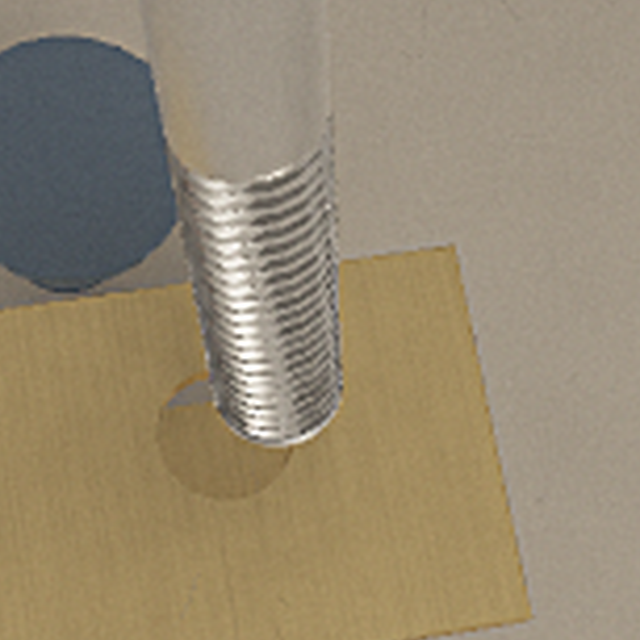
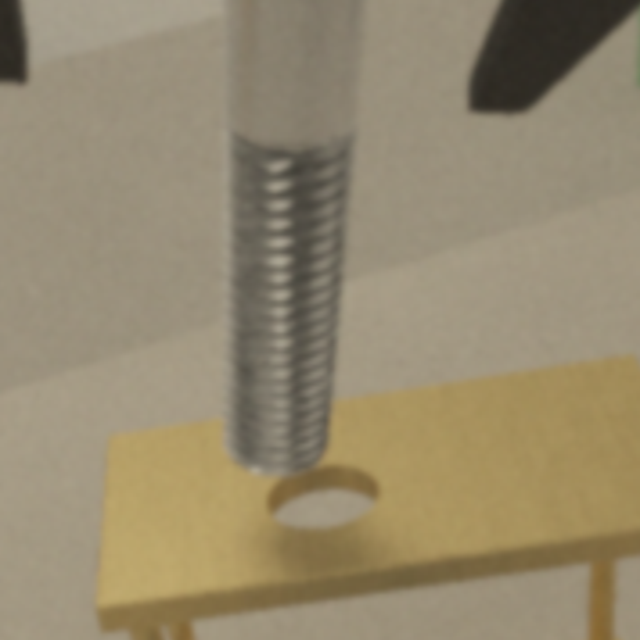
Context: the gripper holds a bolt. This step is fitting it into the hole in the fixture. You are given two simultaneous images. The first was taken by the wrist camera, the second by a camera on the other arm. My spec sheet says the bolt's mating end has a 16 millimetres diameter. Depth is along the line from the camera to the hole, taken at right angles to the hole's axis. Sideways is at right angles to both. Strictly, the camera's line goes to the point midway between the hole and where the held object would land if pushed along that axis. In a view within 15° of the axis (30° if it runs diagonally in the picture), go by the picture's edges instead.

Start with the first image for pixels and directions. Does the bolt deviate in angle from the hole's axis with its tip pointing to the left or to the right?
Right
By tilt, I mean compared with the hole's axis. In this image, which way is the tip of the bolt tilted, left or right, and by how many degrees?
Right, 15 degrees
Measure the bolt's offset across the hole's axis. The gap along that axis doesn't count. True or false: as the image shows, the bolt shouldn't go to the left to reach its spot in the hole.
False
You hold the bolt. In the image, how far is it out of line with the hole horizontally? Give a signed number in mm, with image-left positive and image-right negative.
-4.0 mm
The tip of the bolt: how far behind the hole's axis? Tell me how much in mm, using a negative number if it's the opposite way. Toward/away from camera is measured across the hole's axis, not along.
4.2
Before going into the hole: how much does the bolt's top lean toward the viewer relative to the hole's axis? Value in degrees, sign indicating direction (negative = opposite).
-8
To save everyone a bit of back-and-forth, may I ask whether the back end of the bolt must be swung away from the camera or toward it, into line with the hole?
Toward
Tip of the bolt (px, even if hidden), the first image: (278, 392)
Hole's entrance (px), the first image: (225, 433)
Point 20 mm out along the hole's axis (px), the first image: (242, 389)
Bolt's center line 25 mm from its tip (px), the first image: (265, 279)
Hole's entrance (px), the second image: (322, 495)
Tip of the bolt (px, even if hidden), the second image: (276, 442)
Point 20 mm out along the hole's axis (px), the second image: (306, 378)
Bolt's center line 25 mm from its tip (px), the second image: (282, 305)
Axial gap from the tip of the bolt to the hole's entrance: 11.2 mm
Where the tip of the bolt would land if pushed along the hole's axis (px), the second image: (285, 505)
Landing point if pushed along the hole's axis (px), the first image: (267, 416)
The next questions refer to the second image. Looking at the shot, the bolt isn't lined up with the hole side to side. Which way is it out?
Left
